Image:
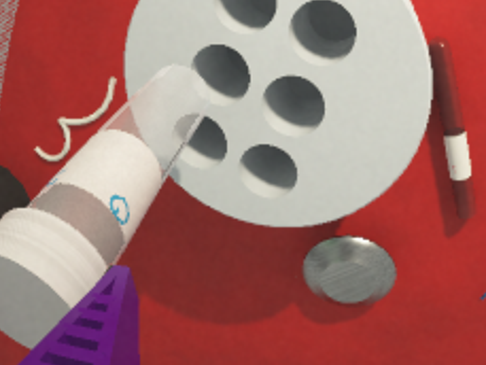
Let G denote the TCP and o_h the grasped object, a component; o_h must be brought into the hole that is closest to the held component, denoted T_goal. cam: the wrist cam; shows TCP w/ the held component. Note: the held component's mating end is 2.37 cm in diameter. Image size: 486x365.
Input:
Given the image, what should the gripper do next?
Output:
Swing the component's back end 5° left and 4° toward the top of the picture, pivoting on its leading end. Move the component 7.3 mm right. Then slide it straight in.

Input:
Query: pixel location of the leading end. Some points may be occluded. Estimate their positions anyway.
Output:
[180, 94]

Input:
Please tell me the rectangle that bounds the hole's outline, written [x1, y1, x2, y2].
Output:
[190, 44, 250, 105]

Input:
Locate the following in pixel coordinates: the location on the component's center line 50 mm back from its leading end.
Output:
[126, 162]

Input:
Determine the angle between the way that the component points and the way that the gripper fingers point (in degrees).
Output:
5°

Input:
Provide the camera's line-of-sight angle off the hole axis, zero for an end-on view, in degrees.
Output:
25°

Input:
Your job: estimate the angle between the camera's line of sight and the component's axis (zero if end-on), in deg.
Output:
30°

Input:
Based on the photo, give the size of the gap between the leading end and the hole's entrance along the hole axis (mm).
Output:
23.9 mm

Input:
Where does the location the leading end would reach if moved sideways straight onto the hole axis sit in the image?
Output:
[198, 93]

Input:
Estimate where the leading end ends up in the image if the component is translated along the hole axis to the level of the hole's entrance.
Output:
[203, 76]
